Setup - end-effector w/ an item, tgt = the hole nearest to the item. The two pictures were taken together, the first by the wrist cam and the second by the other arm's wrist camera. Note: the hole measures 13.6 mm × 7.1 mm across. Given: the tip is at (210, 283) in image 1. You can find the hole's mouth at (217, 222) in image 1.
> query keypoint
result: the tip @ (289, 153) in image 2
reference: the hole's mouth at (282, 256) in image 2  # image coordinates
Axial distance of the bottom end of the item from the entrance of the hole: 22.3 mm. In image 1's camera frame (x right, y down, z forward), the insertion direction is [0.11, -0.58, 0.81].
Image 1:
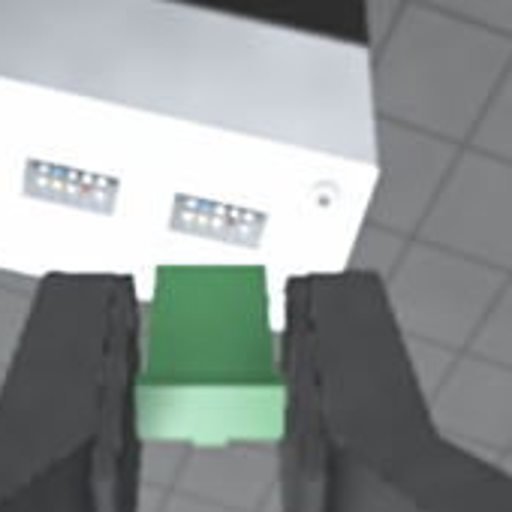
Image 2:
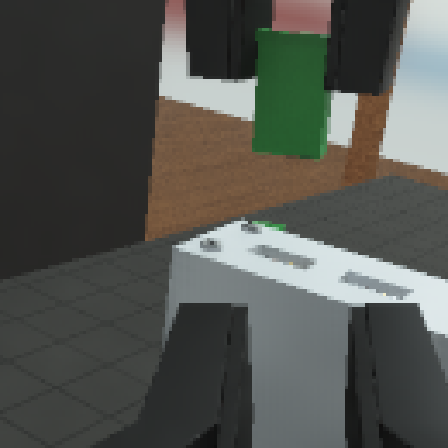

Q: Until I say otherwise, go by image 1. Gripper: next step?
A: Swing the item's tail end 5 degrees to the left, pivoting on its tip. Roll it 12 degrees clockwise, as seen from its tail end. Move the item 6 mm further from the camera. Then push it straight in.
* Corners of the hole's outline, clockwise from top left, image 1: (173, 188), (272, 211), (259, 254), (163, 231)
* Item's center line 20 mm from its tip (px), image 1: (210, 403)
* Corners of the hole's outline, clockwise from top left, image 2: (245, 251), (261, 243), (319, 261), (305, 270)
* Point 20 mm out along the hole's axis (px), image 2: (298, 161)
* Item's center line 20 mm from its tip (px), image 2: (298, 41)
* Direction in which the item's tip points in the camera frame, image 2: [-0.08, 0.93, 0.36]
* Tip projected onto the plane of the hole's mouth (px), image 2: (271, 263)
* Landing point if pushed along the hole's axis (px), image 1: (224, 186)
